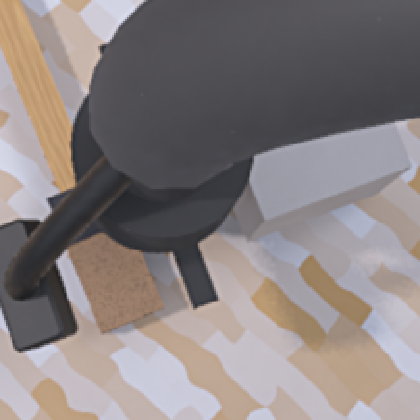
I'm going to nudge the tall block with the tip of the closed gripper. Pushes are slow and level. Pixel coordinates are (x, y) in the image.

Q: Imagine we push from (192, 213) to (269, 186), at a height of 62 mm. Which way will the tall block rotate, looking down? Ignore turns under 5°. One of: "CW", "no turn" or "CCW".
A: no turn
